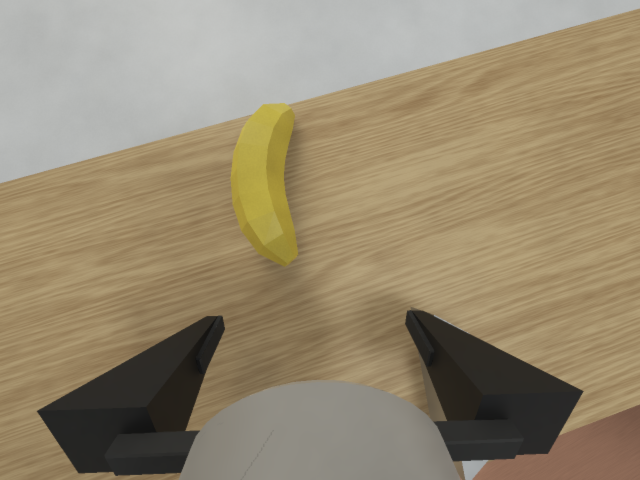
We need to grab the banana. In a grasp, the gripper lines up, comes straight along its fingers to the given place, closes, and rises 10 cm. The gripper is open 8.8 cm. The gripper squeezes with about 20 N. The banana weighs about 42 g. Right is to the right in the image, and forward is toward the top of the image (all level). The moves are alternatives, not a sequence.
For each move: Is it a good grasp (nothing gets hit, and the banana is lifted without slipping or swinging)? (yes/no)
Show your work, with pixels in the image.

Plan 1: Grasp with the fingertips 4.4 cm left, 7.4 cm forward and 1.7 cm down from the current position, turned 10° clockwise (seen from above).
Open fingertips: (167, 173) and (315, 195)
Their height above the table: 0.7 cm
Way in: clear.
The fingers overlap it by 2.4 cm from their tips.
Width at the pads: 2.9 cm
Once gripped, the pads press on it head-on.
Weight: about 42 g
Center of mass: (264, 178)
The pads can hold that.
Answer: yes

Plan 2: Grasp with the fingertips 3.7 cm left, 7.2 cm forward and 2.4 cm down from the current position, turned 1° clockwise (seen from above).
Open fingertips: (184, 191) and (327, 191)
Their height above the table: 0.0 cm
Way in: a finger hits the table at (181, 197).
Answer: no

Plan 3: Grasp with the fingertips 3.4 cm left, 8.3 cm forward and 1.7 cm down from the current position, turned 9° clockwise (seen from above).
Open fingertips: (185, 159) and (332, 179)
Their height above the table: 0.7 cm
Way in: clear.
The fingers overlap it by 2.4 cm from their tips.
Width at the pads: 3.0 cm
Once gripped, the pads press on it about 10° from head-on.
Weight: about 42 g
Center of mass: (264, 178)
The pads can hold that.
Answer: yes

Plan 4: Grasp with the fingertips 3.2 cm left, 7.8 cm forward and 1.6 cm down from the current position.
Open fingertips: (186, 178) and (336, 176)
Their height above the table: 0.8 cm
Way in: clear.
The fingers overlap it by 2.3 cm from their tips.
Width at the pads: 3.0 cm
Once gripped, the pads press on it head-on.
Weight: about 42 g
Center of mass: (264, 178)
The pads can hold that.
Answer: yes
